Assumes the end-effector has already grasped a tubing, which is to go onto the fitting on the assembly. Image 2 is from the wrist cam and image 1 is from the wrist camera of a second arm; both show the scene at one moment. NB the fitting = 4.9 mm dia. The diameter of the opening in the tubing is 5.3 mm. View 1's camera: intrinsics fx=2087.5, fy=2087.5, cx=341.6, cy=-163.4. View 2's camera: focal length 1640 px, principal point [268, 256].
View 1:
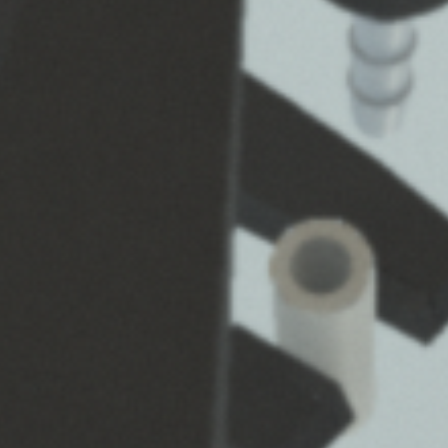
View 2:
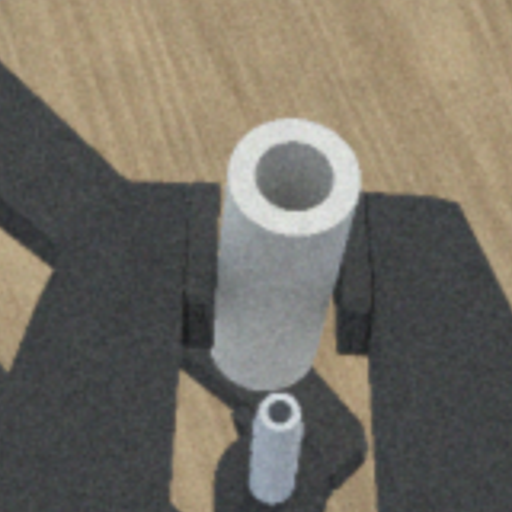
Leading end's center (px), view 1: [321, 265]
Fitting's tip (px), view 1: [378, 115]
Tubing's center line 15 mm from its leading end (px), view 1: [325, 339]
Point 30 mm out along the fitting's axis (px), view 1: [367, 298]
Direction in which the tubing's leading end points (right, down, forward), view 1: [-0.02, -0.61, -0.80]
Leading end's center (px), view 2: [263, 341]
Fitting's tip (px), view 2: [279, 411]
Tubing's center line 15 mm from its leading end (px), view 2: [278, 260]
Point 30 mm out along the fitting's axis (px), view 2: [294, 280]
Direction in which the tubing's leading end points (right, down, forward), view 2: [-0.08, 0.44, 0.89]
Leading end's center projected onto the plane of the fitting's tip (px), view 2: [255, 444]
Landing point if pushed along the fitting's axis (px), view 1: [324, 107]

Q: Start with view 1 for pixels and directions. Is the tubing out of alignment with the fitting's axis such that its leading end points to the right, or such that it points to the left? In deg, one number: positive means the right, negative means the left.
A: -2

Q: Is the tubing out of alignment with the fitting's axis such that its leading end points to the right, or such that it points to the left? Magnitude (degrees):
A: 2° left

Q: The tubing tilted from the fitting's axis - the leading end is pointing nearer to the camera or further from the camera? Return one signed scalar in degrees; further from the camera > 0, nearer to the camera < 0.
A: -1

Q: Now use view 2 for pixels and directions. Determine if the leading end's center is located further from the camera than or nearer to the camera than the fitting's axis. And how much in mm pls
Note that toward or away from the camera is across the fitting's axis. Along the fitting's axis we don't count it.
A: 3.5 mm nearer

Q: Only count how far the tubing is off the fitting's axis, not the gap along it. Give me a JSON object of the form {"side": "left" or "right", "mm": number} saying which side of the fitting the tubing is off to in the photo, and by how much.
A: {"side": "left", "mm": 2.0}
